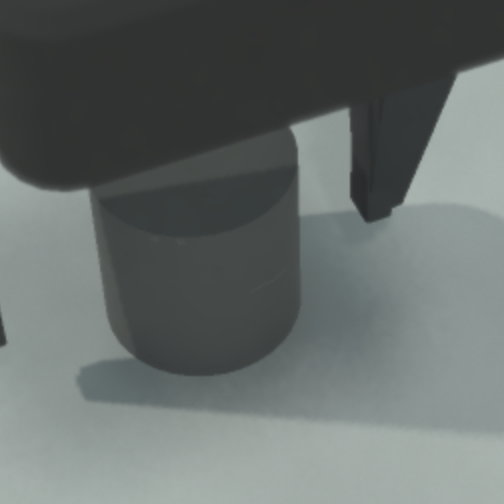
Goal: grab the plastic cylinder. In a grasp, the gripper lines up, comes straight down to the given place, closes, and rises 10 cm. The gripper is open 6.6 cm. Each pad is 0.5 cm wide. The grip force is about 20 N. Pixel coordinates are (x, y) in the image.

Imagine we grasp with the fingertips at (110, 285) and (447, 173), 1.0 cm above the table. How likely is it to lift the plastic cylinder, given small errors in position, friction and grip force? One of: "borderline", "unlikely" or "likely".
borderline
